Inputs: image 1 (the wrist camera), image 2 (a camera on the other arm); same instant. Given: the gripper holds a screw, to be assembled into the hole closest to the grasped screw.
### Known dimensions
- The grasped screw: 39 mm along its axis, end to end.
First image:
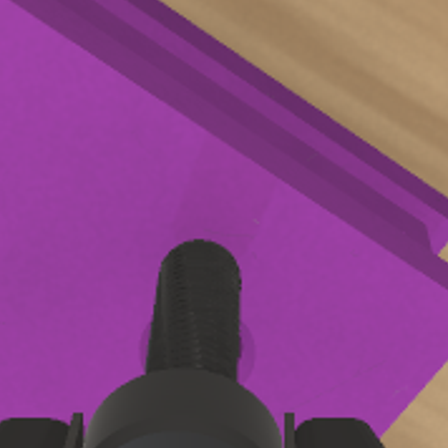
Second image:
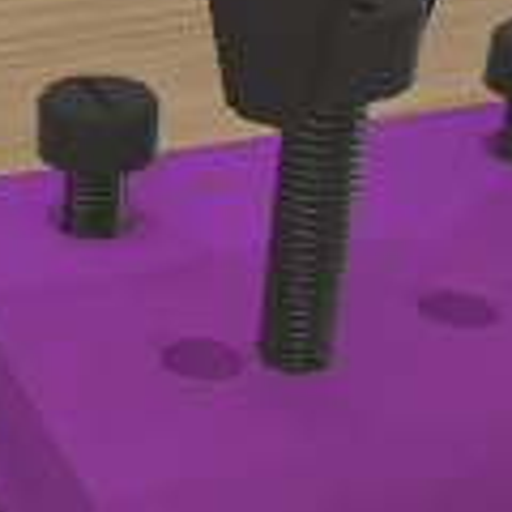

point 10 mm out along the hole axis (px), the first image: (192, 403)
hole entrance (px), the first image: (197, 353)
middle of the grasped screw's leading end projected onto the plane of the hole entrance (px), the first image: (202, 258)
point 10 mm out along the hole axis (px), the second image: (211, 271)
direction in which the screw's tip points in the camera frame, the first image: [-0.01, -0.46, 0.89]
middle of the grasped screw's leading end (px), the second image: (292, 355)

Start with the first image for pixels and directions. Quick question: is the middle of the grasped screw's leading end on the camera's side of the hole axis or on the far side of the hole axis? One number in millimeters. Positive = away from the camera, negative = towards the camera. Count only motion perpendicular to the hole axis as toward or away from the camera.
-10.7
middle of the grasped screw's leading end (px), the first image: (200, 274)
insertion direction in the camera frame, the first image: [0.00, -0.46, 0.89]
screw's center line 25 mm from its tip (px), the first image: (188, 409)
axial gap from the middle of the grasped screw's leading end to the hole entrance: 3.8 mm
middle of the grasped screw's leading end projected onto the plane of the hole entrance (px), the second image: (288, 384)
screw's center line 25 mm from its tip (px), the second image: (321, 136)
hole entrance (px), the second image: (203, 349)
